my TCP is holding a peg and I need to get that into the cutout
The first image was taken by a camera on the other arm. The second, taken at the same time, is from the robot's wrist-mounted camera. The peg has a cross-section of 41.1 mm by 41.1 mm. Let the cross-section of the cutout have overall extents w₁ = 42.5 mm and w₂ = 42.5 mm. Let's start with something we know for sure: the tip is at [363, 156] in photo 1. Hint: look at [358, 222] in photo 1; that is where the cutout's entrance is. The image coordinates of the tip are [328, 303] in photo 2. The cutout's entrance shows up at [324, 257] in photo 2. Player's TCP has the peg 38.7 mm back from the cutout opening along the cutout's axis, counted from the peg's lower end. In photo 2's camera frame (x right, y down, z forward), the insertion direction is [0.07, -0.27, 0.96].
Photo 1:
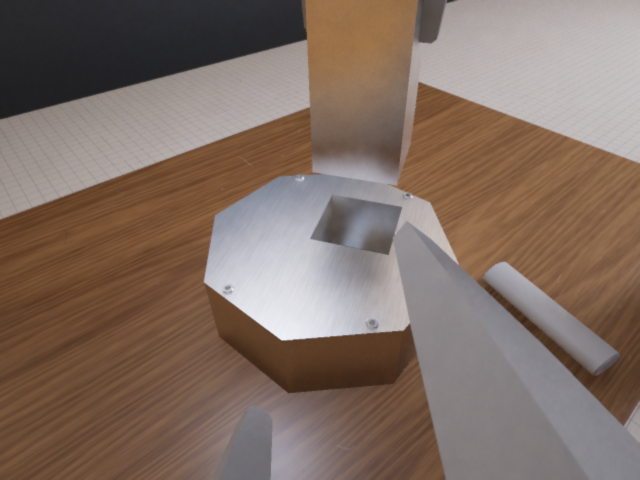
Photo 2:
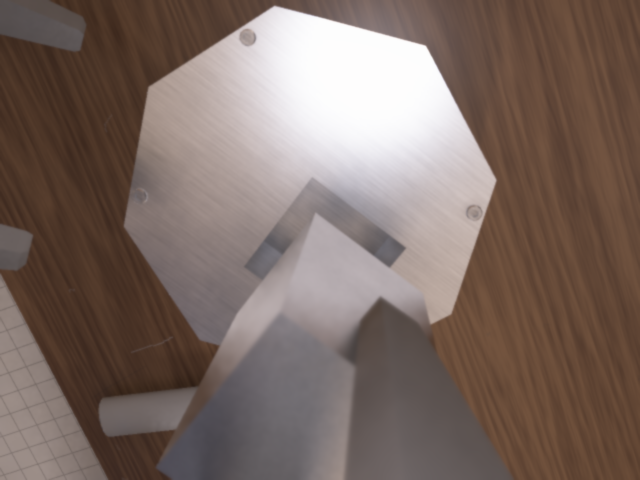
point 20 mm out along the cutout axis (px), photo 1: [359, 192]
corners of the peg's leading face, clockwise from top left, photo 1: [336, 133], [410, 143], [397, 185], [312, 172]
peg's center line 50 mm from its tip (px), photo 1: [368, 55]
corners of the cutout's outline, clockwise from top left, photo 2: [312, 176], [406, 248], [335, 333], [243, 266]
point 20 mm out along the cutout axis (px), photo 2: [320, 274]
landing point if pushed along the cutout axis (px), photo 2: [335, 265]
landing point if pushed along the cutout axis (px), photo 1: [360, 216]

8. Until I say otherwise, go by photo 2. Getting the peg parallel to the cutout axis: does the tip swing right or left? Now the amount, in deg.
0 degrees

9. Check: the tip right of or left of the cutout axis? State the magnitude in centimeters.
right, 0.5 cm

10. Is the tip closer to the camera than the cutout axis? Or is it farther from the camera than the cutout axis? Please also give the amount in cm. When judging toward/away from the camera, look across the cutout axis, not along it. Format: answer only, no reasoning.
farther, 0.2 cm

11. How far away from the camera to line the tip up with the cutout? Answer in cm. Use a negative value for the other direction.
-0.2

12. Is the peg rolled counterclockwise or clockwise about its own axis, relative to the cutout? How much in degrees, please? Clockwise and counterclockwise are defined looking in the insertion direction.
0 degrees

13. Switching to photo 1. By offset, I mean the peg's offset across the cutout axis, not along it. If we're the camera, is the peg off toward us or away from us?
away from us

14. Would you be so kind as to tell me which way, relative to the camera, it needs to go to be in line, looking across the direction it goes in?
Toward the camera
